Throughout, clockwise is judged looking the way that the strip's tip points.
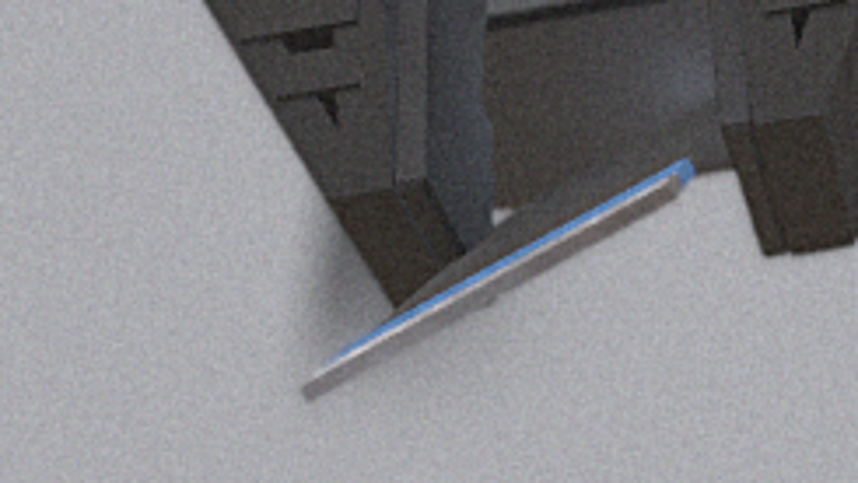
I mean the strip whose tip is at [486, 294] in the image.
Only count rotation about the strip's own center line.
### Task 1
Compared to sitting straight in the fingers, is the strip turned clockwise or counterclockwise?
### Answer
clockwise
